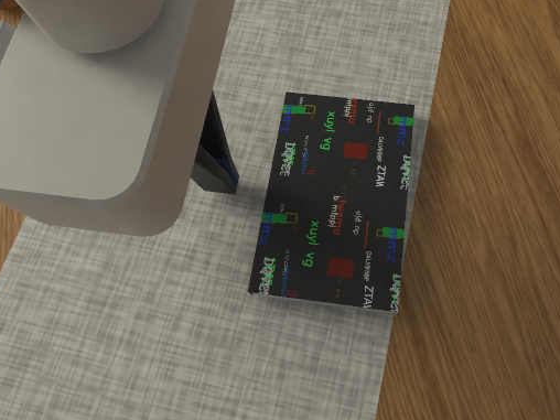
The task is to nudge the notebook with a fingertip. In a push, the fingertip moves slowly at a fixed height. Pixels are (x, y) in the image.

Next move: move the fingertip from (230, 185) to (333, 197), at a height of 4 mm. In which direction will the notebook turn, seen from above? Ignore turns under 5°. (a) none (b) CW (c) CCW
a
